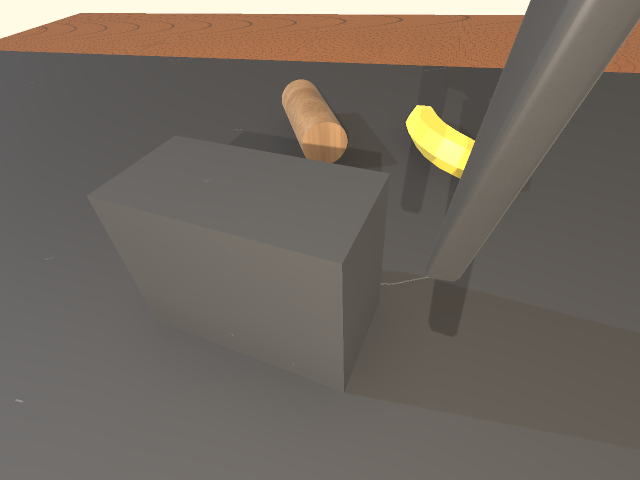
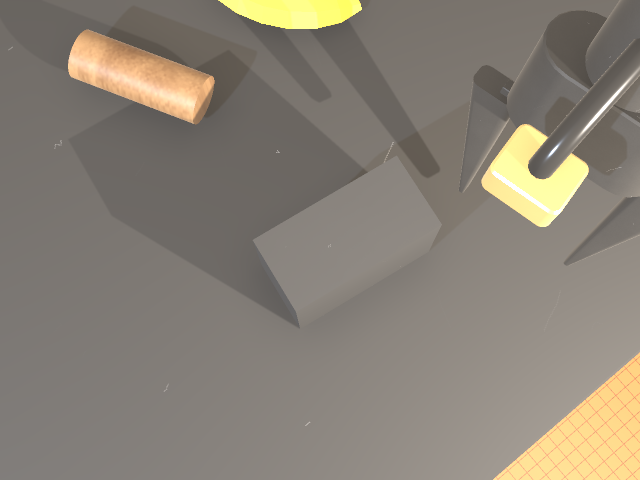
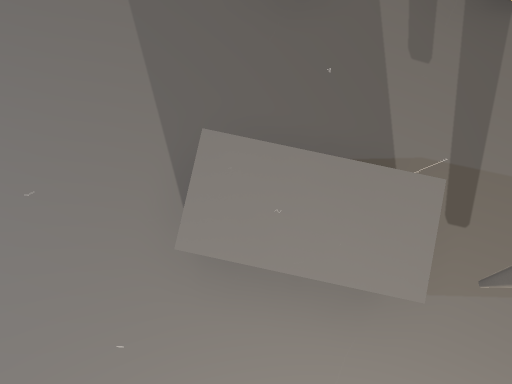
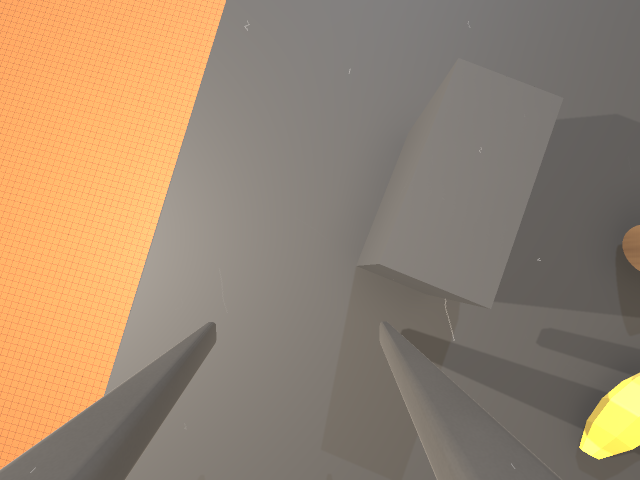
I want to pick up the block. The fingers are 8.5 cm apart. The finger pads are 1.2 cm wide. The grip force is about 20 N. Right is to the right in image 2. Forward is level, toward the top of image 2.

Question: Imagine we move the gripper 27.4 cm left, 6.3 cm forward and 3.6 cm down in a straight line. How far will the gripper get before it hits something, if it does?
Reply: About 3.6 cm
